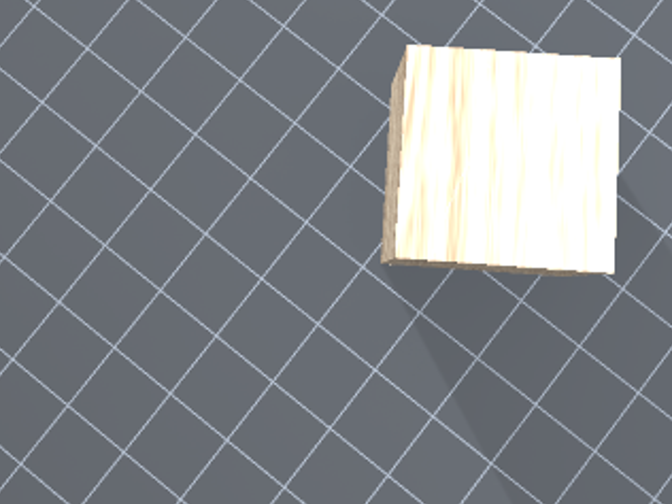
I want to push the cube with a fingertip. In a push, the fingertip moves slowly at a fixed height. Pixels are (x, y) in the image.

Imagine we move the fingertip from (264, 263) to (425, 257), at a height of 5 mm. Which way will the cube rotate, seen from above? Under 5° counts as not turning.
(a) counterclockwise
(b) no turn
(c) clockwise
a
